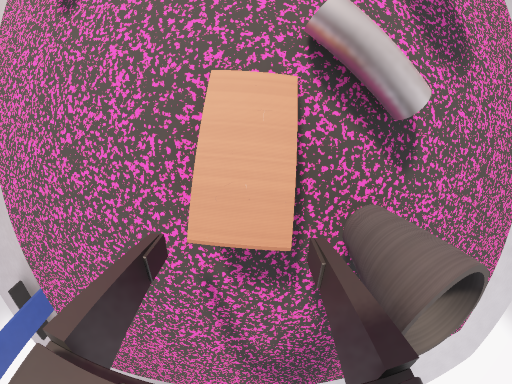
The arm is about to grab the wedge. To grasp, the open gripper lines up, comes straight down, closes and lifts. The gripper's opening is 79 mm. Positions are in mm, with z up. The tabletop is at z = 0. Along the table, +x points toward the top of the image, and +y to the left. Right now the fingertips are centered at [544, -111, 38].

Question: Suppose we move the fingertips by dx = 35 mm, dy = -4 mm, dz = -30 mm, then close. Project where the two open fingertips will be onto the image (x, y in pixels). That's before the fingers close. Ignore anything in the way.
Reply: [181, 171] and [307, 173]

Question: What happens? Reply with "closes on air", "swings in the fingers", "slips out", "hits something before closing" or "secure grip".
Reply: secure grip
